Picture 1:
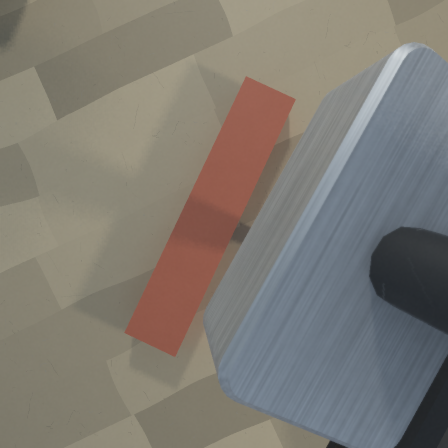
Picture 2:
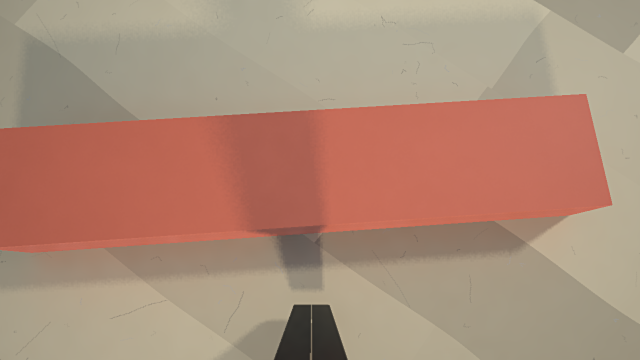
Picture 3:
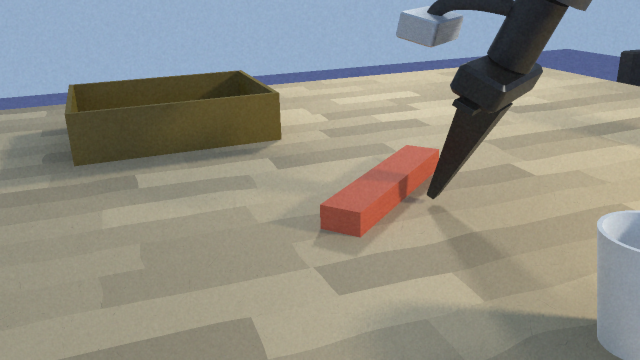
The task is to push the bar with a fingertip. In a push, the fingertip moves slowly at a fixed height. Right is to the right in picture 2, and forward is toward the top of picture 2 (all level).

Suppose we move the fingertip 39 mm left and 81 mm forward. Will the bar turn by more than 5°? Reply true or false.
true
